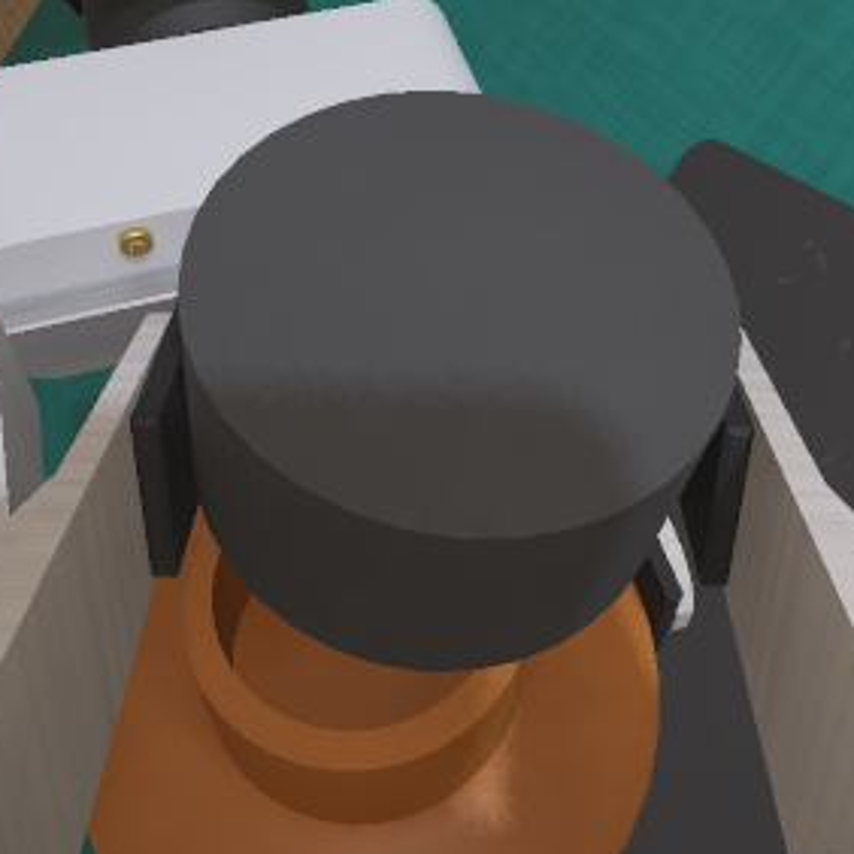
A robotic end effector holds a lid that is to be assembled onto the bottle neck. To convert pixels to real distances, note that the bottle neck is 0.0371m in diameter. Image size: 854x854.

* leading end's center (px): [432, 436]
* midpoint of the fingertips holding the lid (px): [442, 357]
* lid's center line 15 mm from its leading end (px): [452, 336]
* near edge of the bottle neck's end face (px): [362, 759]
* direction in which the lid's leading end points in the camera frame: [-0.11, 0.67, 0.73]
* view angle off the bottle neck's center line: 25°
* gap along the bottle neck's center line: 26 mm
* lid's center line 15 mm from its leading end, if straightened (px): [432, 334]
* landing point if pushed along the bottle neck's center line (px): [431, 567]

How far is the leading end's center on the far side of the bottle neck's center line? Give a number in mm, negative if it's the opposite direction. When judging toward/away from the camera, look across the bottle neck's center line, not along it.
1

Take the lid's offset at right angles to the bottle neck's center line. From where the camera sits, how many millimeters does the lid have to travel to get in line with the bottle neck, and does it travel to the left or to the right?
8 mm, to the left

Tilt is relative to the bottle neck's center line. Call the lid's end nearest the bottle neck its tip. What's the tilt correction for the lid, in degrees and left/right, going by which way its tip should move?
6° right
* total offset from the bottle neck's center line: 8 mm
